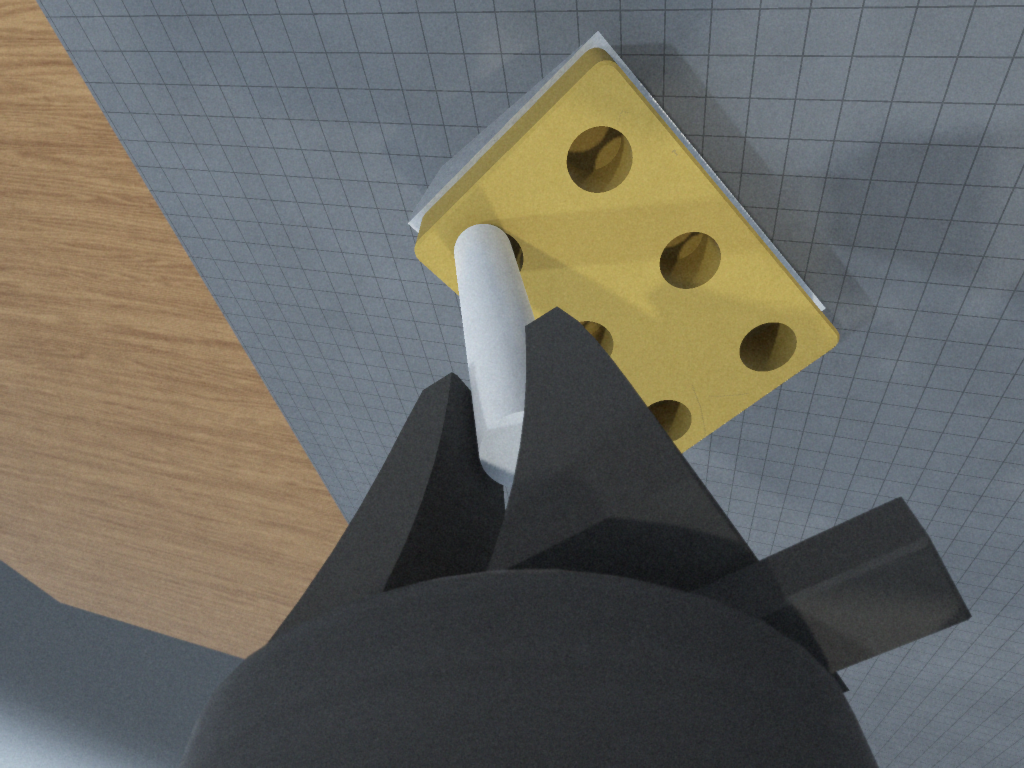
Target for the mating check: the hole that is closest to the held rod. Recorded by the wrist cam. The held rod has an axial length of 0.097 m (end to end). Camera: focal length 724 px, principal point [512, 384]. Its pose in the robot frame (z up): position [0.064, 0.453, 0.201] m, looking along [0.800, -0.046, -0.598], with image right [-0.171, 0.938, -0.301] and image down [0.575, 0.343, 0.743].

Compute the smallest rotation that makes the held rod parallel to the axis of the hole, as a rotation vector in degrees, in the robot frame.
[5, 3, 1]
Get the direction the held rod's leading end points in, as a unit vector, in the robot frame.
[0.41, -0.32, -0.85]
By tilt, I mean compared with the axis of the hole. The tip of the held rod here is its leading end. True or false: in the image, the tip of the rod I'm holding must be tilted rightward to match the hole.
True
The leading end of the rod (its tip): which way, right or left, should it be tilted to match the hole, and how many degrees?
Right, 5°
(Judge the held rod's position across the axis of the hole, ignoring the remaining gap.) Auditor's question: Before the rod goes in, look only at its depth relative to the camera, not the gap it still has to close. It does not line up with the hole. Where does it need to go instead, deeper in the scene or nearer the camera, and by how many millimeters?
Deeper in the scene, 3 mm
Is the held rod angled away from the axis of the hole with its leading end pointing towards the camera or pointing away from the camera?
away
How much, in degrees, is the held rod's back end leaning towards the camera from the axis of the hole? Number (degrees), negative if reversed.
2
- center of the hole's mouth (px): [492, 259]
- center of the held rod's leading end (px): [482, 251]
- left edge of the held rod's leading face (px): [454, 251]
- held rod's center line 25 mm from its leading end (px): [490, 285]
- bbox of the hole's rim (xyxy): [462, 230, 523, 287]
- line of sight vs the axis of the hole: 23°
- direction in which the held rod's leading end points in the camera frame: [-0.11, -0.51, 0.85]
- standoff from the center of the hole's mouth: 0.003 m
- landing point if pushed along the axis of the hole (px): [483, 248]
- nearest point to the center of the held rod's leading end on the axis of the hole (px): [492, 263]
